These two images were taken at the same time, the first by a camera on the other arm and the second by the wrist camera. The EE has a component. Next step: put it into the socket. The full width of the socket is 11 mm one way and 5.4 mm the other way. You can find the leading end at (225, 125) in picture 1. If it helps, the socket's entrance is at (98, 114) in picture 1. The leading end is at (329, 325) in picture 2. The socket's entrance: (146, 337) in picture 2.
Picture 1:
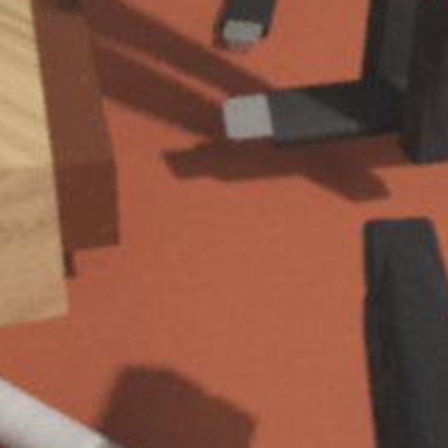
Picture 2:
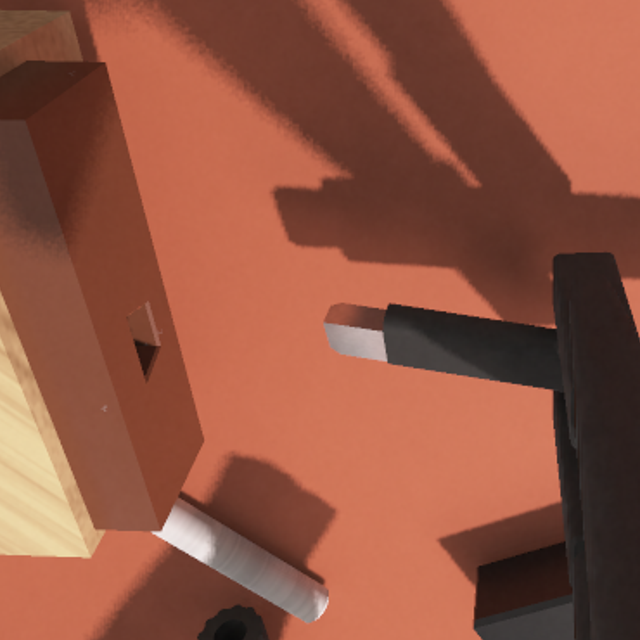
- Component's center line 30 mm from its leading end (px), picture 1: (369, 107)
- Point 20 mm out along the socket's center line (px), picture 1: (201, 105)
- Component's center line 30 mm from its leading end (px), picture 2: (533, 357)
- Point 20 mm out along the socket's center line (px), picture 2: (287, 341)
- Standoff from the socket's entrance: 24.9 mm
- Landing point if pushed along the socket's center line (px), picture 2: (161, 320)
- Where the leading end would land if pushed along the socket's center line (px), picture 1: (100, 137)
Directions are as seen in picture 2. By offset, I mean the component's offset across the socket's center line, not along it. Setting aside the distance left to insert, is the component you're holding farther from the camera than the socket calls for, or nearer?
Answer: Farther
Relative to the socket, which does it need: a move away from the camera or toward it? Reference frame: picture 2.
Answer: toward
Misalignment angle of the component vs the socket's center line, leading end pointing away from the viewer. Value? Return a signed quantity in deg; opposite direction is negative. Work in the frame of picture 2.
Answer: 1
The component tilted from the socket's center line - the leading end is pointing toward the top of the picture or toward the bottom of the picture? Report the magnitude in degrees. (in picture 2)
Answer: Up, 7°
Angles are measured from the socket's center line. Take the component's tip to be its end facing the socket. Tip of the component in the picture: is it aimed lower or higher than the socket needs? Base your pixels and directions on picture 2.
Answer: higher
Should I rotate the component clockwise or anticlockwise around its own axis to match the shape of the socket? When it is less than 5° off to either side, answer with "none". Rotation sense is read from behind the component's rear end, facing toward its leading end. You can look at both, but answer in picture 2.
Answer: Clockwise
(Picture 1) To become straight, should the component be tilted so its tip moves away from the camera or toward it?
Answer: It should be tilted so its tip moves toward the camera.
